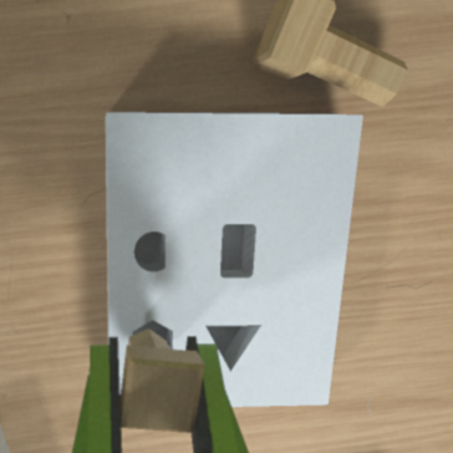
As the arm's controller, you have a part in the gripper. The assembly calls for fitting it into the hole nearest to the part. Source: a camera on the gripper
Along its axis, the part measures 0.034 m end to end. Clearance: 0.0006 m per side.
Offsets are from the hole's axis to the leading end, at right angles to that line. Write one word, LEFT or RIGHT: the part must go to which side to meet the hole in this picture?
RIGHT
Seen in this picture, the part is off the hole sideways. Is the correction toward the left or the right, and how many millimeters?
Toward the right, 2 mm
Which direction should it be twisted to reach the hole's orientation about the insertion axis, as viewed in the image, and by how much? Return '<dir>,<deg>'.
counterclockwise,7
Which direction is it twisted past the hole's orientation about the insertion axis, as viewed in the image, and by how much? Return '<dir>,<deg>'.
clockwise,7
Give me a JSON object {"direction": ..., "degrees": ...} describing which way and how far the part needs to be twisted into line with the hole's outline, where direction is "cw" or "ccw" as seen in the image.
{"direction": "ccw", "degrees": 7}
